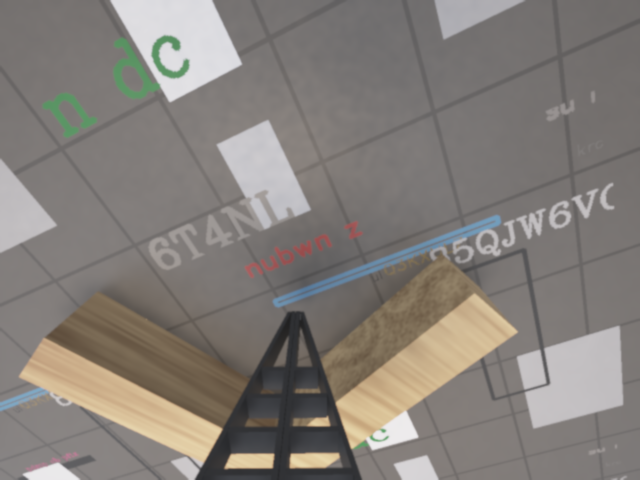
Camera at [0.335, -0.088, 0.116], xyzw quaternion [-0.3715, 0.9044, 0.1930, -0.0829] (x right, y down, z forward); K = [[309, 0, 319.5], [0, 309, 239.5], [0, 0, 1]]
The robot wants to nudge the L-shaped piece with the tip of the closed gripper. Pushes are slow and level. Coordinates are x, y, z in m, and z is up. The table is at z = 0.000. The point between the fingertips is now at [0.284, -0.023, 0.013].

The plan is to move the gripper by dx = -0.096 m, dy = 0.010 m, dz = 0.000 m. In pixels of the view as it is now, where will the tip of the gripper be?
[420, 435]

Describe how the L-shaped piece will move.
It slides, and turns clockwise by about 40° (seen from above).

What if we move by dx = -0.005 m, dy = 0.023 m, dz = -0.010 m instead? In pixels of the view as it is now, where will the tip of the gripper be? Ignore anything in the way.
[271, 339]

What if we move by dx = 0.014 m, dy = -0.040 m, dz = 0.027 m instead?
[348, 271]
